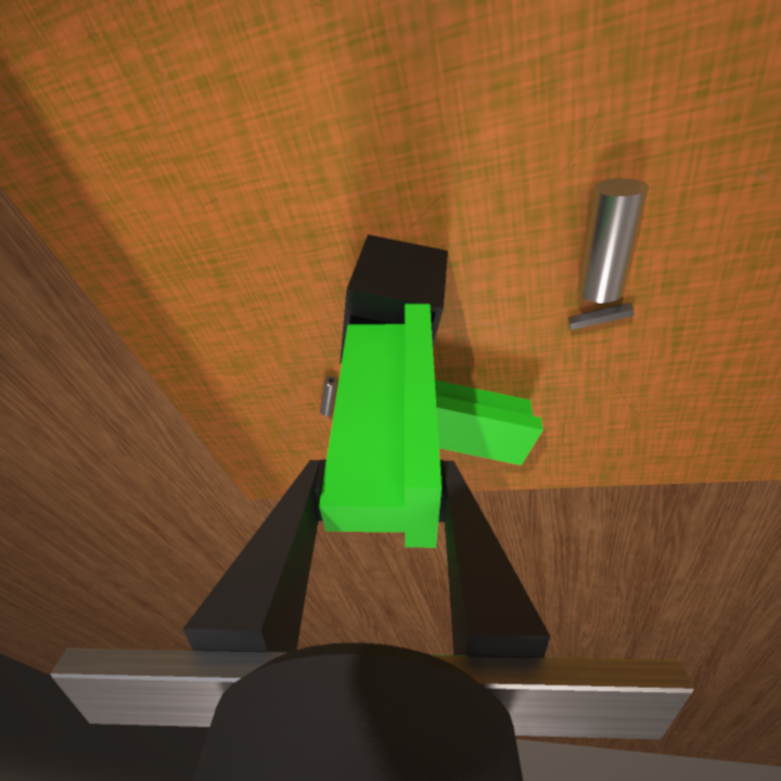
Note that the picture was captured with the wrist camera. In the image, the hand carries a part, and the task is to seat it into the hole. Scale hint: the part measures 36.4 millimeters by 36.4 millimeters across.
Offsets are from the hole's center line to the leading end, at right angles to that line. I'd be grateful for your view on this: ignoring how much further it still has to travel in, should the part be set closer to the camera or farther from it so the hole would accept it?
farther
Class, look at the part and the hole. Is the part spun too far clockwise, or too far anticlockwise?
anticlockwise
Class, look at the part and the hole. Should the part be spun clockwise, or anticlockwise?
clockwise
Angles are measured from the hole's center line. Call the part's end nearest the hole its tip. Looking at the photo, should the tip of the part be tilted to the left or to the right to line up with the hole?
To the right.
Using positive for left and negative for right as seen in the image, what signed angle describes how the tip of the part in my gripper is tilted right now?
6.1°
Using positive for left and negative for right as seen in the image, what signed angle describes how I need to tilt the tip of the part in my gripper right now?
-6.1°
